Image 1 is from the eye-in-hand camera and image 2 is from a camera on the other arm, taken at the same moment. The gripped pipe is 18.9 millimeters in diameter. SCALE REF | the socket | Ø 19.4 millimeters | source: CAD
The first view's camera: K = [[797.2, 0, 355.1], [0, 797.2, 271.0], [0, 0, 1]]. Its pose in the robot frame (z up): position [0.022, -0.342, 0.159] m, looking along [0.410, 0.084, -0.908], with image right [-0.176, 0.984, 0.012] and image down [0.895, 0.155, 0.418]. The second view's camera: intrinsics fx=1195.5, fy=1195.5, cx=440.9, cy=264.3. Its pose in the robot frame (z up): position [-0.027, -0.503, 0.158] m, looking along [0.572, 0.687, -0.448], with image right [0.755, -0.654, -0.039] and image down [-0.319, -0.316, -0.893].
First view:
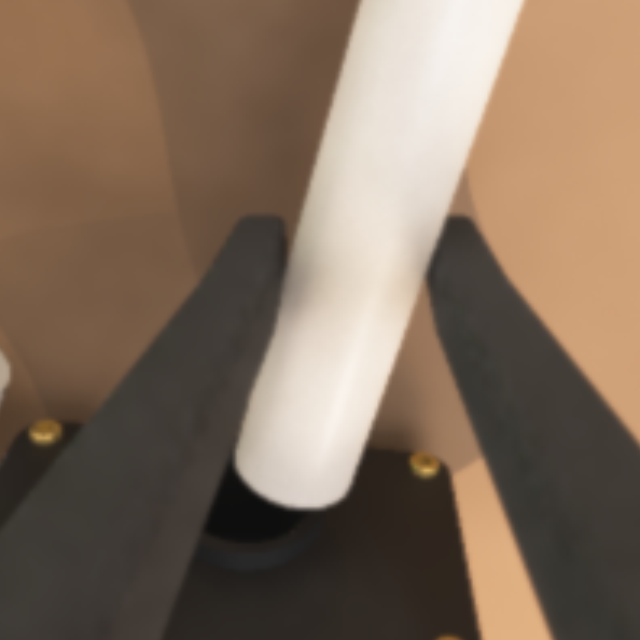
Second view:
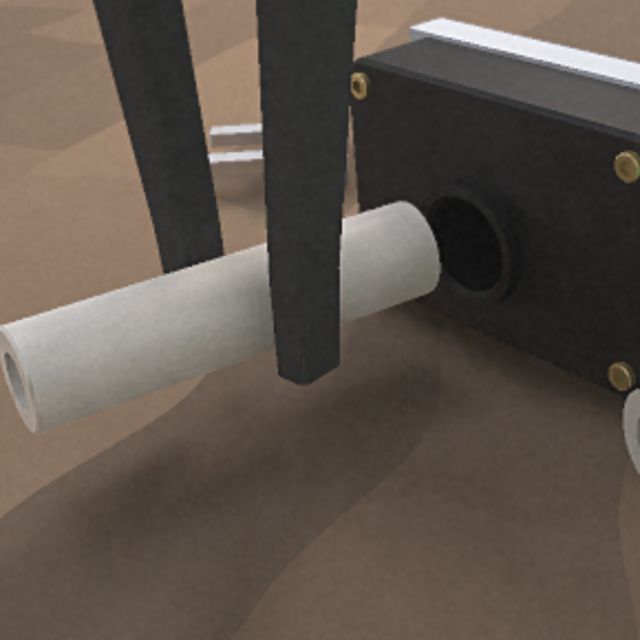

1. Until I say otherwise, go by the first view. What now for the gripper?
Swing the gripped pipe's back end 10° to the left, pivoting on its tip. Move the gripped pipe 7 mm to the left. Then push it straight in.
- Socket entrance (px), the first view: (247, 495)
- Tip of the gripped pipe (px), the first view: (293, 465)
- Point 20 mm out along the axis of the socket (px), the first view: (255, 392)
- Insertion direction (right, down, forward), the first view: [-0.11, 0.90, 0.41]
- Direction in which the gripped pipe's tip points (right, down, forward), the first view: [-0.28, 0.88, 0.40]
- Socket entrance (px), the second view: (462, 247)
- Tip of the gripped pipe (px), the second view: (412, 247)
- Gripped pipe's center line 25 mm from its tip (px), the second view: (300, 285)
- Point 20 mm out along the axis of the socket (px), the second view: (387, 282)
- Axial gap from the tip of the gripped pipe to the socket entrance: 7 mm
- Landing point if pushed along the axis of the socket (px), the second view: (438, 236)
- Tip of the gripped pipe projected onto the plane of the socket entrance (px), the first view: (290, 500)
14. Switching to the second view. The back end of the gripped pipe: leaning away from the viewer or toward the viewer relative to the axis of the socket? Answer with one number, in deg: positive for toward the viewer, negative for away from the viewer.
-8
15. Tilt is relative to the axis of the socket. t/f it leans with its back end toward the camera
false
